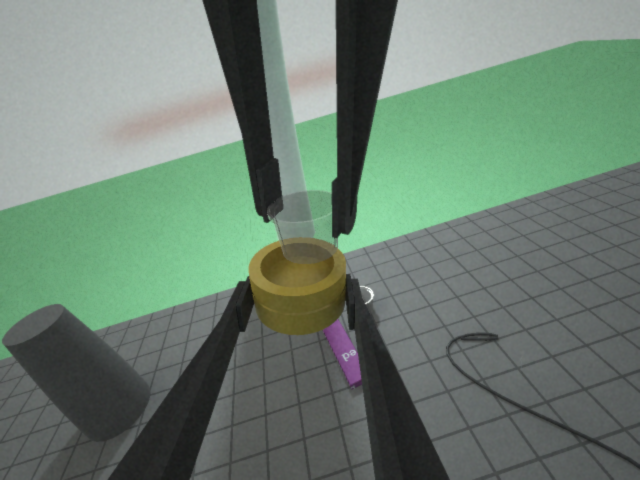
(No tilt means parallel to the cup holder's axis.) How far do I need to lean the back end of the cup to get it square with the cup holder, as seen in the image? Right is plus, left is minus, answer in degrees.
5°

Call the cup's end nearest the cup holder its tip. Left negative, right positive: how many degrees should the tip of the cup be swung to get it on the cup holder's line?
-5°

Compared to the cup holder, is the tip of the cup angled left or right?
Right.

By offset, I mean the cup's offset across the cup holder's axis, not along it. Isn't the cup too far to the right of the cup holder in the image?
Yes
